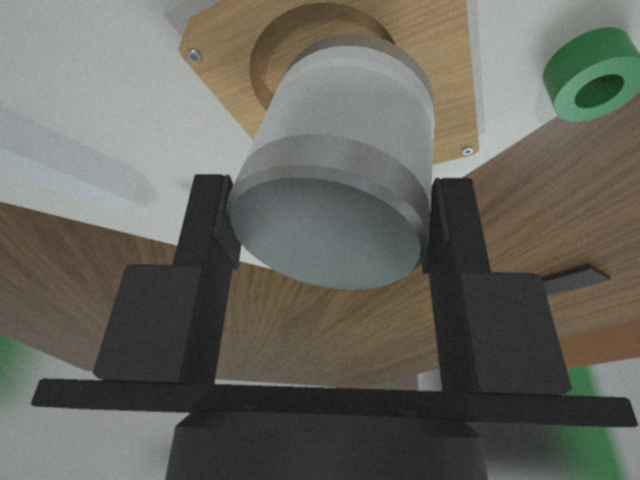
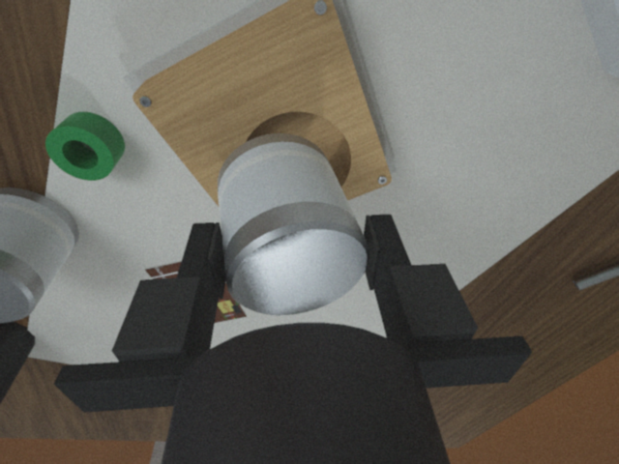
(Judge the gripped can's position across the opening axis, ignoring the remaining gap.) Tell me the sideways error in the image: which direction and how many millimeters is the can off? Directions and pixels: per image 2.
Left, 11.9 mm
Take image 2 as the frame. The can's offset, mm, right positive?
-11.9 mm
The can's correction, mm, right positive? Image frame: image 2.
11.9 mm
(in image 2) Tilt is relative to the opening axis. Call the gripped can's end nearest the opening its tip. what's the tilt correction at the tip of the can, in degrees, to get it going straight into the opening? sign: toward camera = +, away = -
-5°
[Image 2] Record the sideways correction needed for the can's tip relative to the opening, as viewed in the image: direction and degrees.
Right, 10°
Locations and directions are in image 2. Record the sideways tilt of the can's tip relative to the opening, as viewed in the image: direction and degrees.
Left, 10°
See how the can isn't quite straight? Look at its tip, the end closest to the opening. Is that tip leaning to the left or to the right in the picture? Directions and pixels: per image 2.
Left
